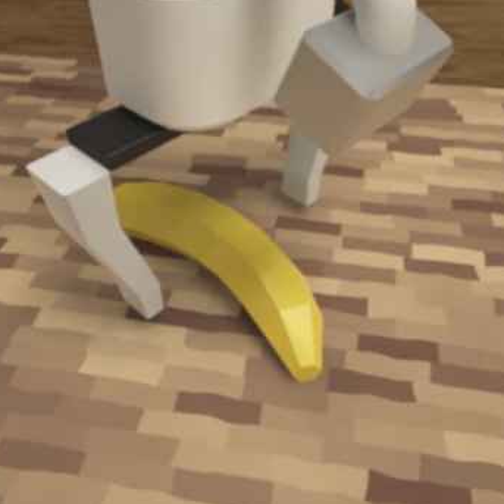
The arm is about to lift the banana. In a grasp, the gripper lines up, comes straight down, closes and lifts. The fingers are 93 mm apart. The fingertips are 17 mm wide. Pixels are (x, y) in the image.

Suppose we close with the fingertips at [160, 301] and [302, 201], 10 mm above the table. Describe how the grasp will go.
It's held firmly, and lifts cleanly.
